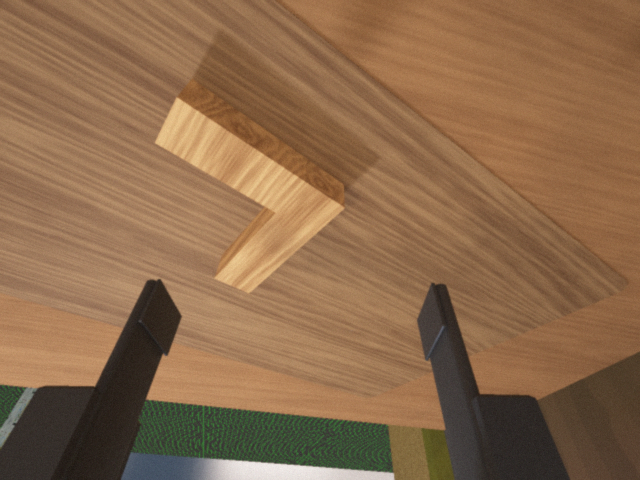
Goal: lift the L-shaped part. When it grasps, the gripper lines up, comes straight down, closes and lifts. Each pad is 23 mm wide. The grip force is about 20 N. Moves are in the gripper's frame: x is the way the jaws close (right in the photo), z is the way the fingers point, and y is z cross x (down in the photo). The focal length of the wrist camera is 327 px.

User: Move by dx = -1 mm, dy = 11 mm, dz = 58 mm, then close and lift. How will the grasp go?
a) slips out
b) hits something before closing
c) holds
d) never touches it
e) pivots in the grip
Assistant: c
